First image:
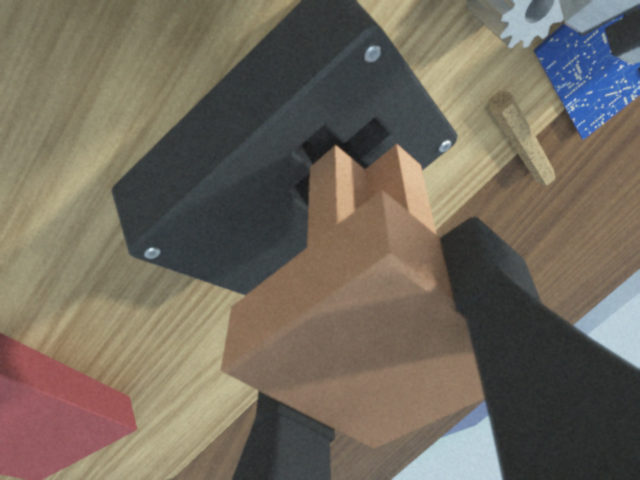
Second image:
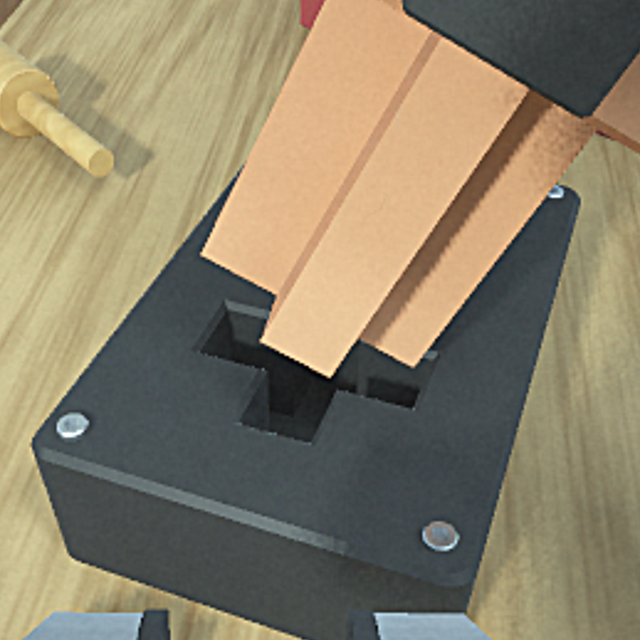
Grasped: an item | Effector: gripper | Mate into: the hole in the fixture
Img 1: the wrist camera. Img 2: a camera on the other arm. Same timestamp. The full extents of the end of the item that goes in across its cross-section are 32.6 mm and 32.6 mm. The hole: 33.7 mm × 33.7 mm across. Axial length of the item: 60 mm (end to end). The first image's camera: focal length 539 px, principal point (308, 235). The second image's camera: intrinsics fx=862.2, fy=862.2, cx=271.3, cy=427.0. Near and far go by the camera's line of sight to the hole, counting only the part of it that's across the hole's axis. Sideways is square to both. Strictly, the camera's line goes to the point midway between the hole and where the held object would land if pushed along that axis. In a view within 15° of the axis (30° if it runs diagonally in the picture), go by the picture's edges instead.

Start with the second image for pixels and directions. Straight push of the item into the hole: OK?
Not yet. Tilt the item's rear end 26° left and 5° towards the camera, pivoting on its tip. Roll it 9° clockwise, as seen from its rear end. Move the item 2 mm away from the camera. Then push it straight in.
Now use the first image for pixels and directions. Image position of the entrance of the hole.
(339, 165)
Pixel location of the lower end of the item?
(364, 190)
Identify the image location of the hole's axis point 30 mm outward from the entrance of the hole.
(388, 240)
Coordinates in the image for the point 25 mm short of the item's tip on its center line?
(369, 251)
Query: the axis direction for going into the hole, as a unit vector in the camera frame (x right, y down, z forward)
[-0.40, -0.73, 0.55]
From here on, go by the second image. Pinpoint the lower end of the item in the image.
(314, 294)
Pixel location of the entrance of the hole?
(314, 351)
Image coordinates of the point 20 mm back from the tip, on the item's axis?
(389, 173)
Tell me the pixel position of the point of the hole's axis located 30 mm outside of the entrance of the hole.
(319, 175)
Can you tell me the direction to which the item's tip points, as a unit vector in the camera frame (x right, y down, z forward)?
[-0.43, 0.65, 0.63]
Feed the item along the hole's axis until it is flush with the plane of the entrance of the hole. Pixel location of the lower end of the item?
(313, 361)
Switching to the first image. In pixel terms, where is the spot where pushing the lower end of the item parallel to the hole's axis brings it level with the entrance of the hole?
(344, 160)
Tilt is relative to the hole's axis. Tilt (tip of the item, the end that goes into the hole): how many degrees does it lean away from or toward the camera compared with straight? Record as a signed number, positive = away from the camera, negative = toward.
21°
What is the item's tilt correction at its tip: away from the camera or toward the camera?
The tip needs 21° toward the camera.
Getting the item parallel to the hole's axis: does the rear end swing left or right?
Right
